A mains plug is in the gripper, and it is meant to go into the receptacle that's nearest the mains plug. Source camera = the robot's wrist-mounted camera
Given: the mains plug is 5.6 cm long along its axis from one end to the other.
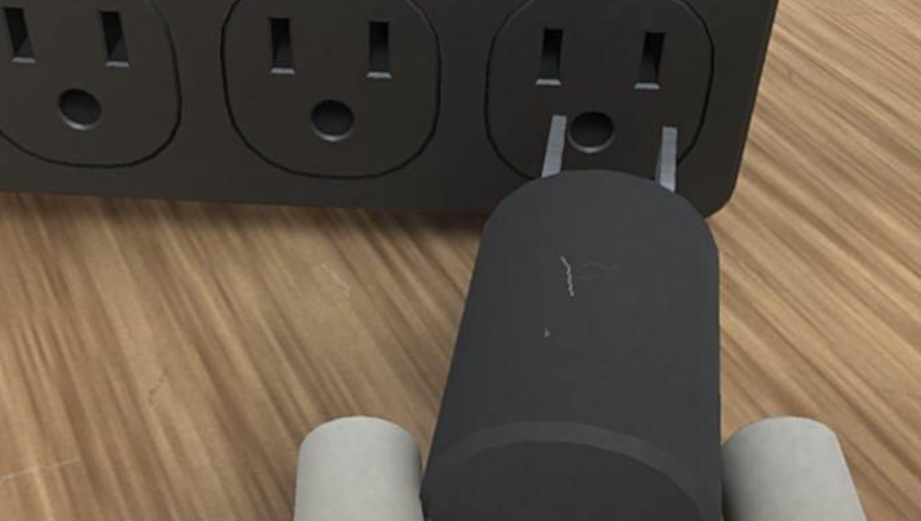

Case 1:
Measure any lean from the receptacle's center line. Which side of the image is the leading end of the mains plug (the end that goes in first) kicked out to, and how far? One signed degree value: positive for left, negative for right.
-6°

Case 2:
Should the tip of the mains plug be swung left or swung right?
It should be swung left.

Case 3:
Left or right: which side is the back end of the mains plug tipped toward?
Left

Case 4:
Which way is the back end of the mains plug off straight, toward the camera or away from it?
Toward the camera, by 3°.

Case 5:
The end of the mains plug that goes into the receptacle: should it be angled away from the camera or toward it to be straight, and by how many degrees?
Toward the camera, 3°

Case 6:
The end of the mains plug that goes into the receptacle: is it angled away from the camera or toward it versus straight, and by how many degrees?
Away from the camera, 3°

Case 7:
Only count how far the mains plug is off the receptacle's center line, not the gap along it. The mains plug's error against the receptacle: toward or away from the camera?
Away
